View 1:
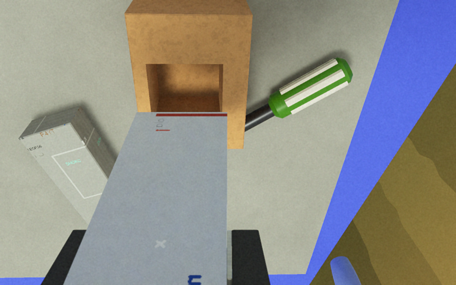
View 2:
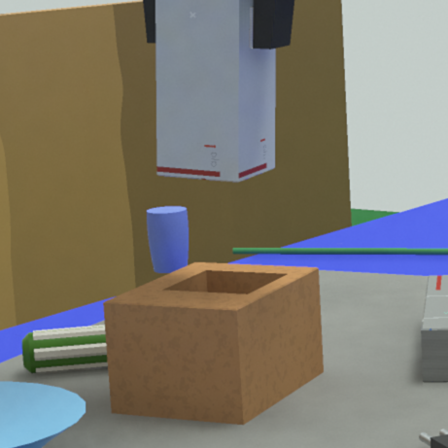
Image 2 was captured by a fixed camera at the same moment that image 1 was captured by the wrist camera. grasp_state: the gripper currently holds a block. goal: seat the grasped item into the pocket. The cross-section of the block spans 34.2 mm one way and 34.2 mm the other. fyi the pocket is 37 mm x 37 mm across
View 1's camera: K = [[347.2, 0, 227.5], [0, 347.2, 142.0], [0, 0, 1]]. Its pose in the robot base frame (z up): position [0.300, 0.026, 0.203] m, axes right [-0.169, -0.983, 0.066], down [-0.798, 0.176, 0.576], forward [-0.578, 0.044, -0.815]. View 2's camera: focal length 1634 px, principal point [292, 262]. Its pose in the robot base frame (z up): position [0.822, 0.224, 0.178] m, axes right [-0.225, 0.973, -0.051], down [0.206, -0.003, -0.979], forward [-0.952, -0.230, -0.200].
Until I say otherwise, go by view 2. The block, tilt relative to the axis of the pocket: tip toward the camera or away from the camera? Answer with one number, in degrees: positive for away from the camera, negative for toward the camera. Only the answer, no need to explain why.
2
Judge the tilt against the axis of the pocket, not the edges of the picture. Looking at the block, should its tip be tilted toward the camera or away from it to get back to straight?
toward
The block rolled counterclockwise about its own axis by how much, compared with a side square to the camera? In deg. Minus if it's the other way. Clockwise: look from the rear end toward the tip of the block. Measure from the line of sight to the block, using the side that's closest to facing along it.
-25
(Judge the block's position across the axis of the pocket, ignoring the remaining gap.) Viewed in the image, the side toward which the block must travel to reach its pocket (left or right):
Right
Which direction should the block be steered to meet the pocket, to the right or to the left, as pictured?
It should be steered to the right.
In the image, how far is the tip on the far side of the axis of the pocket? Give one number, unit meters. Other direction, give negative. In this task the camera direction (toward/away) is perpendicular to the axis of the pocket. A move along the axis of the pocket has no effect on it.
0.0001
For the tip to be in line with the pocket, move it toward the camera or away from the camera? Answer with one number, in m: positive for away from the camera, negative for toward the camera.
-0.0001
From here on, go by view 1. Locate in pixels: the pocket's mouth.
[186, 98]
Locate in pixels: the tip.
[185, 147]
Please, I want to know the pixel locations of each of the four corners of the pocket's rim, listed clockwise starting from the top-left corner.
[145, 63], [223, 64], [221, 128], [152, 129]
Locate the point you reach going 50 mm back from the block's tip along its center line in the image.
[167, 249]
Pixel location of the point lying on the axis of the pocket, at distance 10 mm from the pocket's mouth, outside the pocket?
[185, 108]
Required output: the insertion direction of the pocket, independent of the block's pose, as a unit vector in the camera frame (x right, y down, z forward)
[-0.07, -0.58, 0.81]
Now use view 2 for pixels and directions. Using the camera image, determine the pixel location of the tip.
[216, 172]
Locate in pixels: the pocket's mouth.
[226, 281]
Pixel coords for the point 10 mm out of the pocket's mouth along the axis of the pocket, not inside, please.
[224, 256]
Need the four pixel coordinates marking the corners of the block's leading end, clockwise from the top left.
[158, 175], [196, 162], [273, 168], [237, 182]
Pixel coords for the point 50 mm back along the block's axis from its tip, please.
[216, 42]
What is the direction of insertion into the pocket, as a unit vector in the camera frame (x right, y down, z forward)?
[0.05, 0.98, 0.20]
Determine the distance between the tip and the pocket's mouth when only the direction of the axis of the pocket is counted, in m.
0.0435 m
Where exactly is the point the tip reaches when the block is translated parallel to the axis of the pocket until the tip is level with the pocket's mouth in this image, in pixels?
[223, 281]
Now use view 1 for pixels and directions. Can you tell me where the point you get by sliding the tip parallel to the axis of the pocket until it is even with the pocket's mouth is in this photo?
[188, 97]
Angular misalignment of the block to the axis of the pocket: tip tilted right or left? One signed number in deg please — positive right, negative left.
4
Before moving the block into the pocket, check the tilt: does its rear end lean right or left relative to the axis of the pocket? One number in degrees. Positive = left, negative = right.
4
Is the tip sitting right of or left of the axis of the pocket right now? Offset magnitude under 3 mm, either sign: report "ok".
ok
